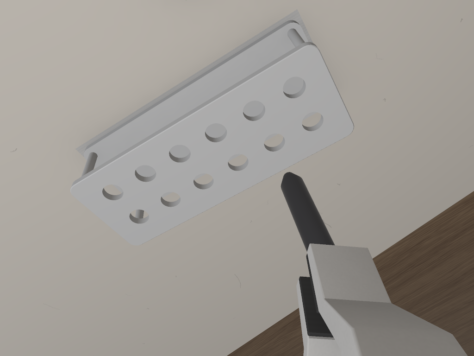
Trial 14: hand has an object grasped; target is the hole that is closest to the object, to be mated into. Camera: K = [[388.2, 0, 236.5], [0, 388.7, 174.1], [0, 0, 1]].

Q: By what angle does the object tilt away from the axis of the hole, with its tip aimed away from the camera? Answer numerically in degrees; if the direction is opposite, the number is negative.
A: -1
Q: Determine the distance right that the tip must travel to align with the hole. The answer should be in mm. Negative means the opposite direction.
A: -1.0
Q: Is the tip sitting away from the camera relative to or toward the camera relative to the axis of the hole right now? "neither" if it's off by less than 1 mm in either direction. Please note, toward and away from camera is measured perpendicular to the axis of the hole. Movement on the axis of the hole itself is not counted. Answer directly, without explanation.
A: neither
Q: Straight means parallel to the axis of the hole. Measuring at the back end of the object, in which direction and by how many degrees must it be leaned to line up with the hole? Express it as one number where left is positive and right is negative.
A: +3°
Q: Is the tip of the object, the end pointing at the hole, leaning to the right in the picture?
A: No
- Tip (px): [288, 176]
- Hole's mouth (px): [274, 142]
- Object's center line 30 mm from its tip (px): [308, 222]
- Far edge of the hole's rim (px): [277, 150]
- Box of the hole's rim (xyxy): [264, 133, 284, 151]
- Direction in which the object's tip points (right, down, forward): [-0.17, -0.60, 0.78]
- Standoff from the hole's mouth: 29.8 mm
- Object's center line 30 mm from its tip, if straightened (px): [304, 222]
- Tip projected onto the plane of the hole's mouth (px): [276, 141]
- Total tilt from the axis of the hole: 3°
